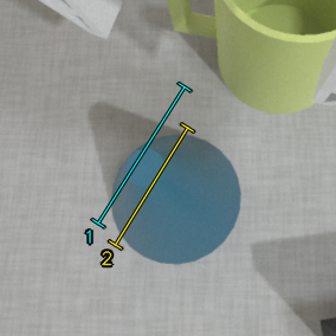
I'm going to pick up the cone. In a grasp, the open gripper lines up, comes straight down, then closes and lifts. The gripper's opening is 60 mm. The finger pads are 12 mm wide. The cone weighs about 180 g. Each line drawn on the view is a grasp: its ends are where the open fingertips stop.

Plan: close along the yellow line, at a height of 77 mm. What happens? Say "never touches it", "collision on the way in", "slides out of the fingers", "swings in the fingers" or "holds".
holds
